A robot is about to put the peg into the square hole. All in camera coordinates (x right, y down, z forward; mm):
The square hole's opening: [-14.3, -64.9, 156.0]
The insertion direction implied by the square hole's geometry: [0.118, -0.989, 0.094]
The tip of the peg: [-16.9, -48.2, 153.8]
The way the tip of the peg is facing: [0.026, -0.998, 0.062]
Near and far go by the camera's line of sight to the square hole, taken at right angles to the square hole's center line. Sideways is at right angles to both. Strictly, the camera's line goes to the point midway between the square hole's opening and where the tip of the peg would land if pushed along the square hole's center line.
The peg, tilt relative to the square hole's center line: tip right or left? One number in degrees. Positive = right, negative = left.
-5
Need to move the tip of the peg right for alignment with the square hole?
Yes
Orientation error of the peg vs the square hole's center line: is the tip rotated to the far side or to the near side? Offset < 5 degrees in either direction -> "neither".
neither
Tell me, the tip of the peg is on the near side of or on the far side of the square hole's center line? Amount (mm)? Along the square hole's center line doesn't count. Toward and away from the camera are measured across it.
0.5 mm to the near side
